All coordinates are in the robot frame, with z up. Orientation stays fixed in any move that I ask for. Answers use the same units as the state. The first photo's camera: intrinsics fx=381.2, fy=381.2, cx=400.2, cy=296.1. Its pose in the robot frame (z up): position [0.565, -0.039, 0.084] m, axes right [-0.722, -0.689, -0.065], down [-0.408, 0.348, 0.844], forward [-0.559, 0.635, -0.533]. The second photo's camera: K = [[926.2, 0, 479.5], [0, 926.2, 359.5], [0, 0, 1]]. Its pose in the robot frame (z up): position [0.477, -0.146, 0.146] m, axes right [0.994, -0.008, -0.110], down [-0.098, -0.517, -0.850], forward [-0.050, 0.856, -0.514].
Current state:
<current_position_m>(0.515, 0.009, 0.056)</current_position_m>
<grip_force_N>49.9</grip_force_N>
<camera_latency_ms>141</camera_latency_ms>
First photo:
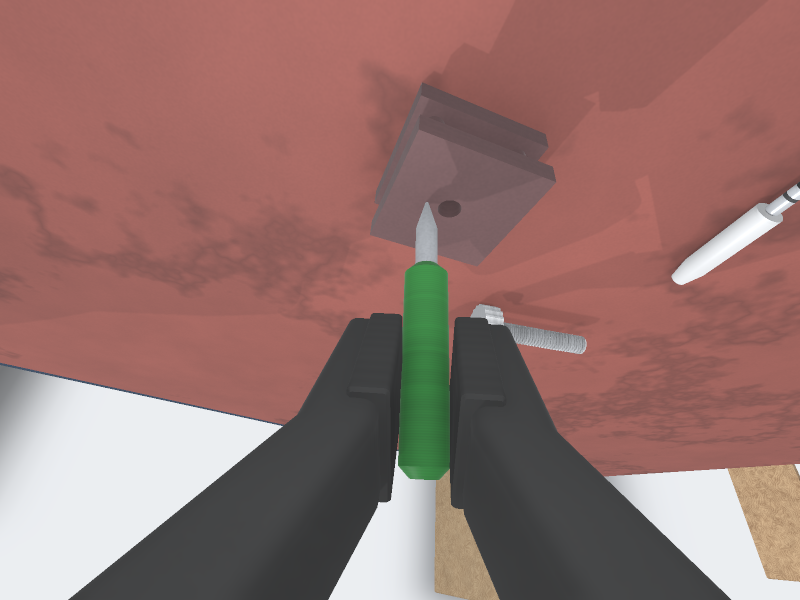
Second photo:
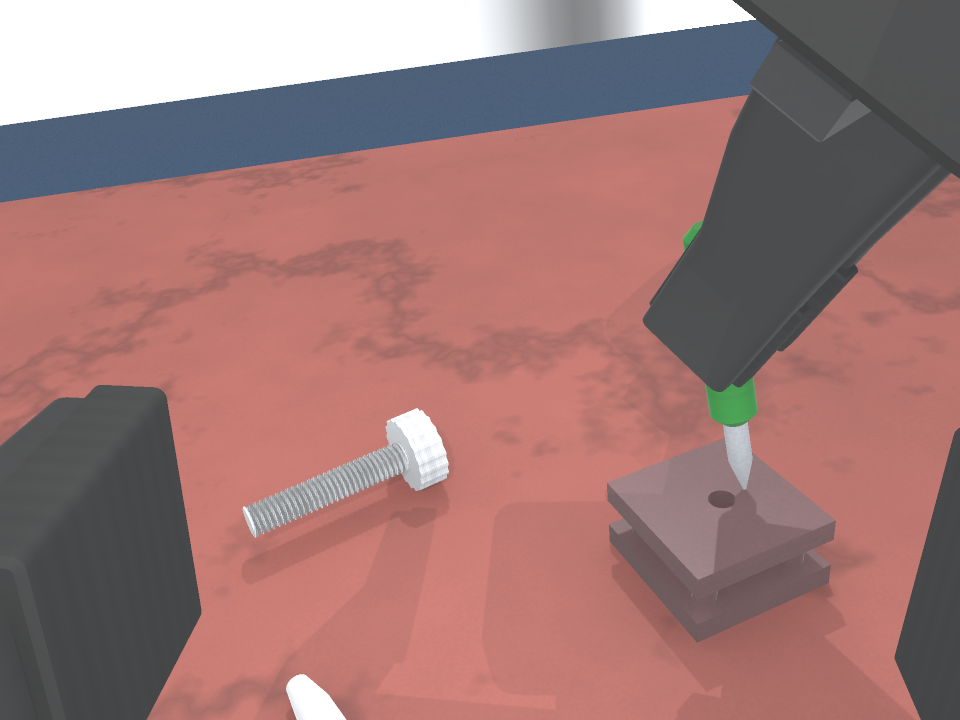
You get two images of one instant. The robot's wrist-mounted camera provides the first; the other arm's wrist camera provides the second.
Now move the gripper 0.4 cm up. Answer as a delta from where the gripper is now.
(0.000, 0.000, 0.004)
